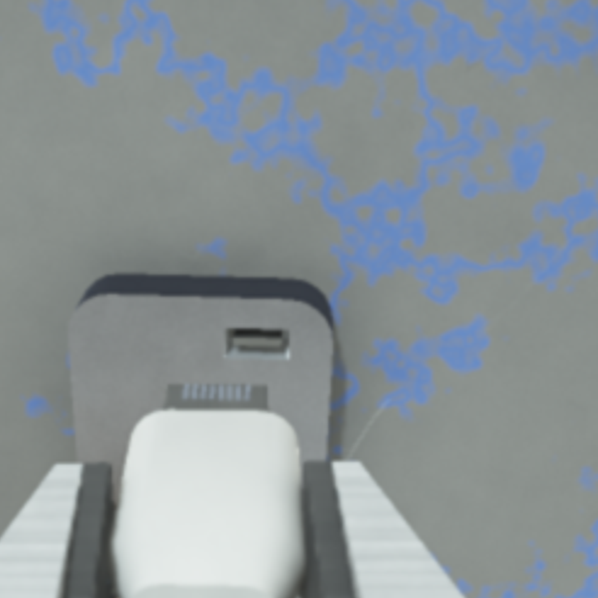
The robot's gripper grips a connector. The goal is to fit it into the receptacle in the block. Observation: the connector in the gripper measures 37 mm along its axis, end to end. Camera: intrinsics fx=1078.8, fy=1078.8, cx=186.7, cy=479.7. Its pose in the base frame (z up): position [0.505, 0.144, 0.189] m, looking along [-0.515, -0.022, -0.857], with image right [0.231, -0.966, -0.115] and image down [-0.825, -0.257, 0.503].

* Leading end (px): (217, 404)
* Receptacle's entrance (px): (256, 343)
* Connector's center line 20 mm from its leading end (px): (210, 500)
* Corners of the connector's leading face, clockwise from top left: (167, 382), (267, 383), (266, 426), (168, 424)
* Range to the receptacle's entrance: 19.3 cm
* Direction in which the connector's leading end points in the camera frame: [0.06, -0.50, 0.86]
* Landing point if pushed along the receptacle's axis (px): (257, 210)
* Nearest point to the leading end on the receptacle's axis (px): (220, 585)
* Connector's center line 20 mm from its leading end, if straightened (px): (197, 500)
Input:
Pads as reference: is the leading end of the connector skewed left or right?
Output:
Right
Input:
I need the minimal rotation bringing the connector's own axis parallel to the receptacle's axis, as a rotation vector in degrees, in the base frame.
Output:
[-3, -1, 0]
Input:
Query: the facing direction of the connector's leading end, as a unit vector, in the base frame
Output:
[-0.02, 0.06, -1.00]
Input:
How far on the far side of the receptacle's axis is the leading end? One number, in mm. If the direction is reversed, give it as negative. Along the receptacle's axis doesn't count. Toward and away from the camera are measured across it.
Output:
-23.7
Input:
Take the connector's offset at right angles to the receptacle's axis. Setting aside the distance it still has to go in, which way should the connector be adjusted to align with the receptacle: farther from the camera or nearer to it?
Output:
Farther
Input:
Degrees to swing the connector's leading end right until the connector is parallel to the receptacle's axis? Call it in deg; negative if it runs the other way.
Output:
+3
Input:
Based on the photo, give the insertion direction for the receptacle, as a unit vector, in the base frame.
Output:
[0.00, 0.00, -1.00]
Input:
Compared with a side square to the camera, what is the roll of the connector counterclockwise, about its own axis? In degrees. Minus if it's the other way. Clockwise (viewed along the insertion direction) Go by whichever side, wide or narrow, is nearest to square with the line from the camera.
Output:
+4
